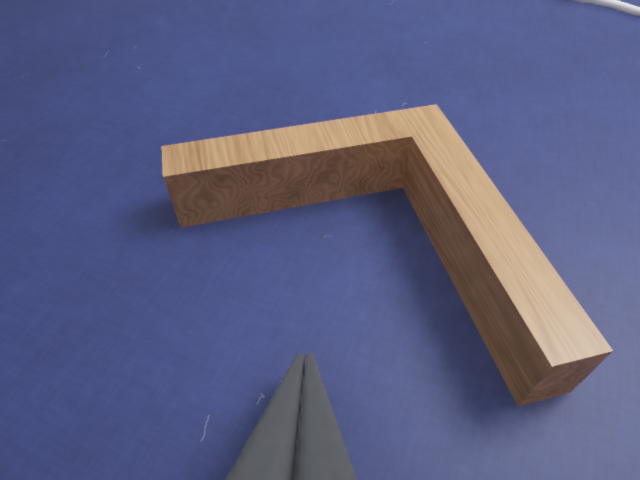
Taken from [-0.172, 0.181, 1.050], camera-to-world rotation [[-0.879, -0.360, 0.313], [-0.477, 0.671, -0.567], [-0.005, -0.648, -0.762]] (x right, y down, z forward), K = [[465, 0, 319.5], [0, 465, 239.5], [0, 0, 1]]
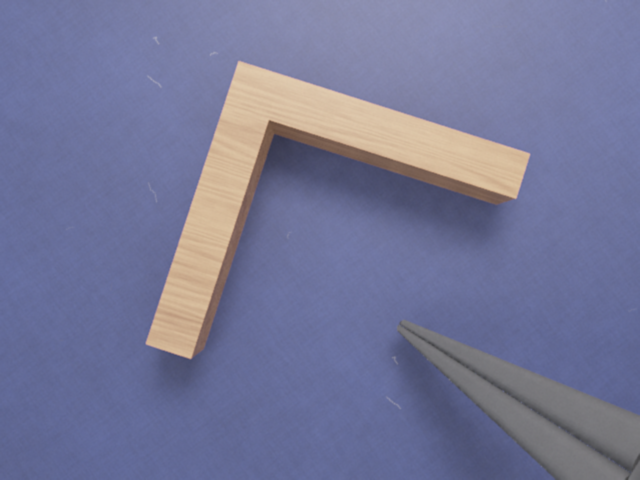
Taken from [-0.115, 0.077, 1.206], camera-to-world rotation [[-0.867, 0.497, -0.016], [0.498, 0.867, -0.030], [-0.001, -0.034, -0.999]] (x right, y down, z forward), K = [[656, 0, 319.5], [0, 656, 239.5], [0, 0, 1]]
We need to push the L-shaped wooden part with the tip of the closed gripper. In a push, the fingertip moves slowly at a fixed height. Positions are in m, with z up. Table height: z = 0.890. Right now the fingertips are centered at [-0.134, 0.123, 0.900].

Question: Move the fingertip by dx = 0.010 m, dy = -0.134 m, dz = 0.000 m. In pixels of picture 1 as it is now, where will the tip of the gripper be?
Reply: [417, 144]

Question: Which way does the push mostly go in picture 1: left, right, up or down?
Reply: up

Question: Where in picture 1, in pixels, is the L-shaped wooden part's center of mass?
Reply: [383, 200]

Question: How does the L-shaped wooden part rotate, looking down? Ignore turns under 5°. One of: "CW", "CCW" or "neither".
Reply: neither

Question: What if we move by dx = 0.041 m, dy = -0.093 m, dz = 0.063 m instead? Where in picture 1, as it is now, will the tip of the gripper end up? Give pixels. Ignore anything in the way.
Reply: [327, 49]

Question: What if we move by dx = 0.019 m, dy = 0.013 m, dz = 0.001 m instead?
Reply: [237, 375]

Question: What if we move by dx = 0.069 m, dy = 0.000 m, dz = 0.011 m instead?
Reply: [143, 275]

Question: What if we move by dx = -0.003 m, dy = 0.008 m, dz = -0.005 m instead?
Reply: [299, 400]
